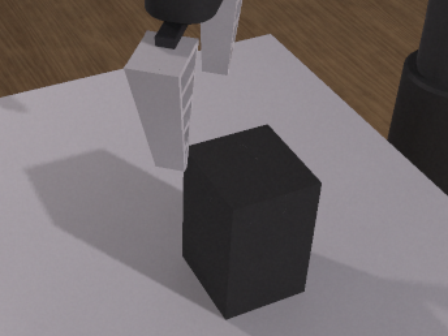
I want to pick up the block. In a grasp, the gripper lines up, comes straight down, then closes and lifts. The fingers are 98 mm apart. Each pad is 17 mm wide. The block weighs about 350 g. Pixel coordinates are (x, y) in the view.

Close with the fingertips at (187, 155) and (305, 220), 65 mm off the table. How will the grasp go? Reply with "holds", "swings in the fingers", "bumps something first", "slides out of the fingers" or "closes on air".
bumps something first
